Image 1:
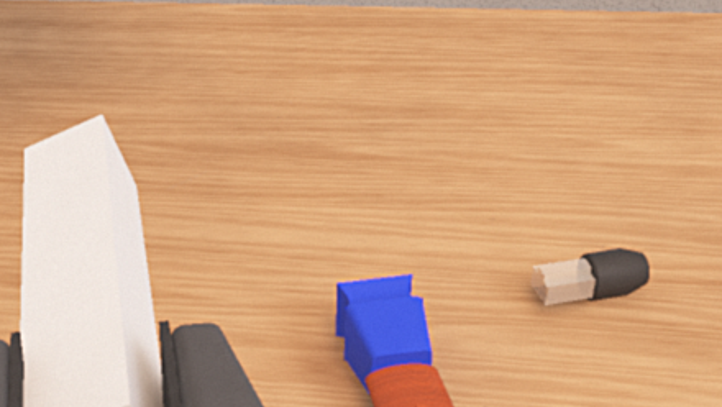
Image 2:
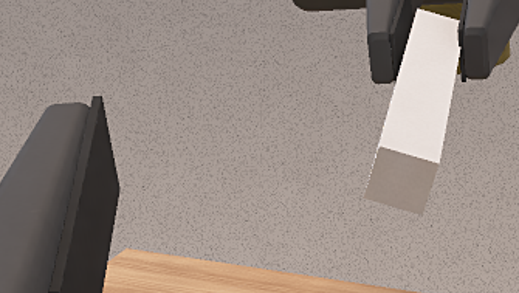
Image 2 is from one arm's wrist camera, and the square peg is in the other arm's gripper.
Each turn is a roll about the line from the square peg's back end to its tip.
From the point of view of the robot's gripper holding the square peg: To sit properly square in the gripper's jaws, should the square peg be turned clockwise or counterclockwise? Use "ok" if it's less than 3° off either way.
Clockwise
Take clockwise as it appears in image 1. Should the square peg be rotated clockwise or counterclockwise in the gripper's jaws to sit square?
Clockwise
